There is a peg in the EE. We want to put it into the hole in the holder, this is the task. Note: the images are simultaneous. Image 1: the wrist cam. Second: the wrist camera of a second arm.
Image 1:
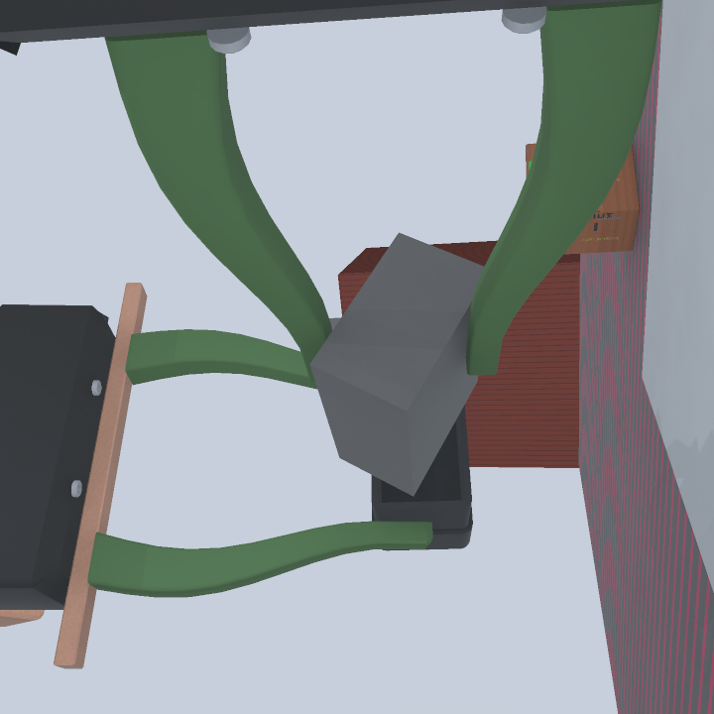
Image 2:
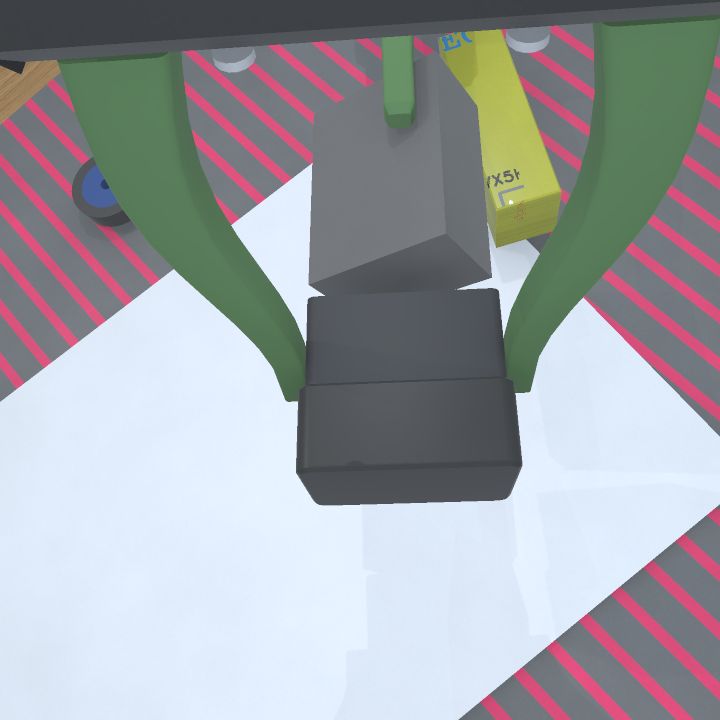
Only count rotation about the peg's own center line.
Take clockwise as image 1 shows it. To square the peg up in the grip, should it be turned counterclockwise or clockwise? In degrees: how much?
Counterclockwise, 30.2°
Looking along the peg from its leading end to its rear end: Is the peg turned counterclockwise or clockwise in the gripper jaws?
Counterclockwise
